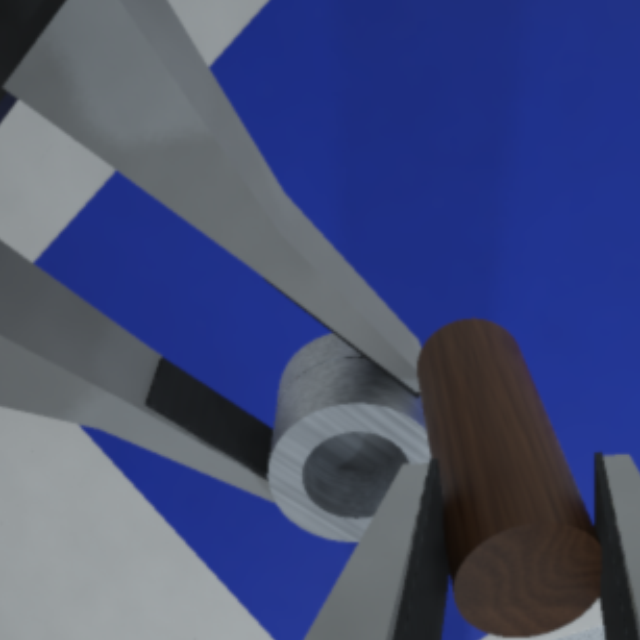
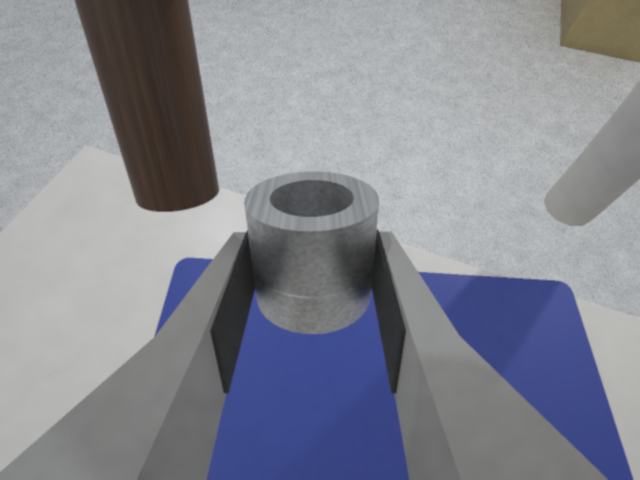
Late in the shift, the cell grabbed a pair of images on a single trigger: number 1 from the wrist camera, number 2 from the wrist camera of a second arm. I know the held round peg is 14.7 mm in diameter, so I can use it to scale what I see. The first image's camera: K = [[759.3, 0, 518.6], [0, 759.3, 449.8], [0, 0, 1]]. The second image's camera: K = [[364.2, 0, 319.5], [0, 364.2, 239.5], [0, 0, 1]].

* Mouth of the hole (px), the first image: (357, 476)
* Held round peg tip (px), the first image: (470, 367)
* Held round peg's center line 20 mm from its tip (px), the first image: (493, 448)
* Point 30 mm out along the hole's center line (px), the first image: (362, 626)
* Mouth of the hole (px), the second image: (311, 196)
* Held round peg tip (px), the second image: (178, 193)
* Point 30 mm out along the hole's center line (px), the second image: (308, 10)
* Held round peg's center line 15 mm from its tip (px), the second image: (159, 109)
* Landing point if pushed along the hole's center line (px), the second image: (180, 200)
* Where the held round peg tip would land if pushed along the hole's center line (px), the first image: (468, 362)
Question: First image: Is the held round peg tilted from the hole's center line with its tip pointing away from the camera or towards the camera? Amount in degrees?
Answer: 0°
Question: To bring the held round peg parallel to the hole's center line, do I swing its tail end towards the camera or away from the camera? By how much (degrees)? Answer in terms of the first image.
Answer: 0°
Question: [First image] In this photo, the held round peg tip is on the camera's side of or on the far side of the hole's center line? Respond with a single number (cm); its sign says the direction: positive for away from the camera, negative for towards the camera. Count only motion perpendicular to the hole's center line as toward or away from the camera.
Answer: -1.68
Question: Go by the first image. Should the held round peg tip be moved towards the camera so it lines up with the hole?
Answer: No
